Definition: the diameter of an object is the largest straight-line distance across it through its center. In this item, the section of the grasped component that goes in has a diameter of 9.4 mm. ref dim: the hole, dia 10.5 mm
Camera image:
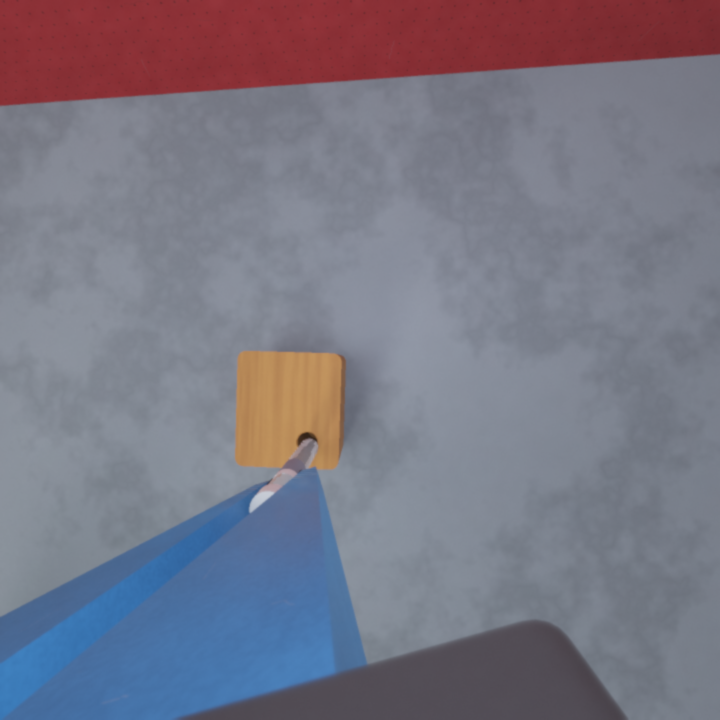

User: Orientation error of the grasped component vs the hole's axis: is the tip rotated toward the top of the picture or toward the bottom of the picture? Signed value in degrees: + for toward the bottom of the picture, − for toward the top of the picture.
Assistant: 0.0
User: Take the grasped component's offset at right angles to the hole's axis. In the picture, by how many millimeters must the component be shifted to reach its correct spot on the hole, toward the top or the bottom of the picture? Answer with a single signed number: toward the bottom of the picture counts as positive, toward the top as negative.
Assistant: -3 mm
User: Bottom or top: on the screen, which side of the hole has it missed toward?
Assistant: bottom
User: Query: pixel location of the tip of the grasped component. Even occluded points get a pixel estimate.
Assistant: (309, 447)
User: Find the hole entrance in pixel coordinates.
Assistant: (307, 442)
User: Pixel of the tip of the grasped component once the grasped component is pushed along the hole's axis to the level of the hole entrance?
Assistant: (309, 447)
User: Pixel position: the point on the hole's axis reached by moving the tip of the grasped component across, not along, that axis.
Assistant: (307, 442)
